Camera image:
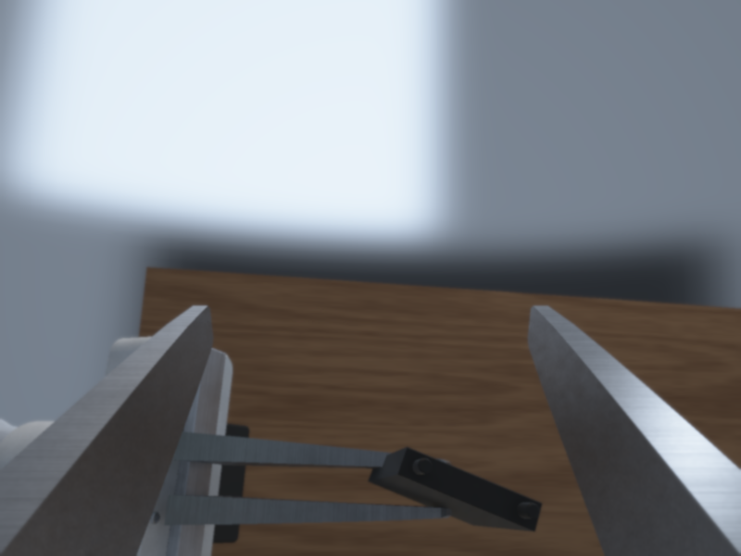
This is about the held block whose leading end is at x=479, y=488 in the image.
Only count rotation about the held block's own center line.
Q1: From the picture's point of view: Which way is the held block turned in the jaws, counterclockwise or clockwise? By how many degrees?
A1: 19° clockwise
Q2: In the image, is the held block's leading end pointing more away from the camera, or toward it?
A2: toward
